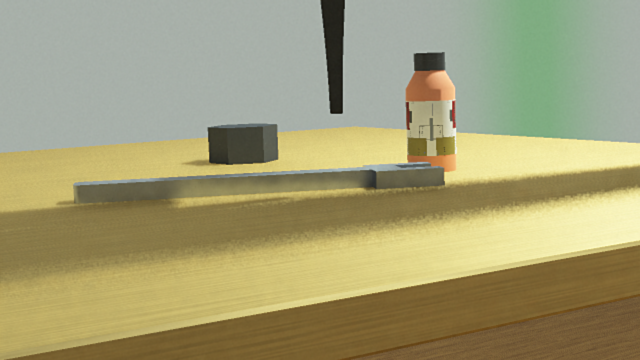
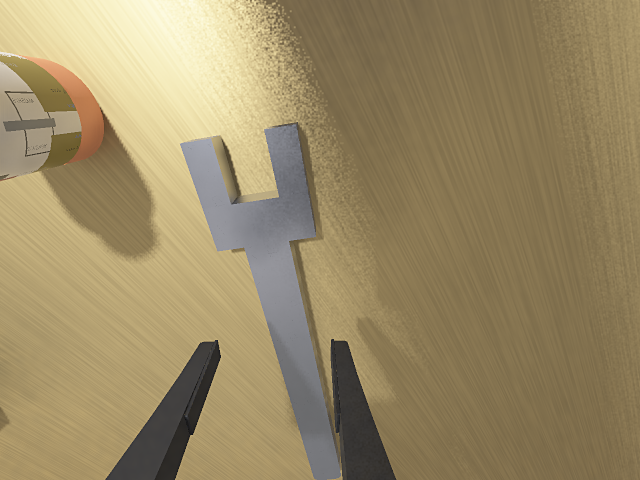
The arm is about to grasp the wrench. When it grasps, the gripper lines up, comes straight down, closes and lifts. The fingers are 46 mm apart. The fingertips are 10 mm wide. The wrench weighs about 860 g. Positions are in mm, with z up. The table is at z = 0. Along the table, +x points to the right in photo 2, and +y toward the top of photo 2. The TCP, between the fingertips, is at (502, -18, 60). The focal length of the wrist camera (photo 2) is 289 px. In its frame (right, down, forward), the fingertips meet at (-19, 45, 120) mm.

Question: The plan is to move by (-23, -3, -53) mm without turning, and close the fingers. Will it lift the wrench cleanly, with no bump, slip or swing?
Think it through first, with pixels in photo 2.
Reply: Open fingertips: (207, 282) and (286, 282)
Their height above the table: 7 mm
Way in: a finger hits the wrench at (286, 295).
Answer: No

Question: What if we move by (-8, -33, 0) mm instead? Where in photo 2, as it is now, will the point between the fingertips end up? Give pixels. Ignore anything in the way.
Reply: (261, 400)
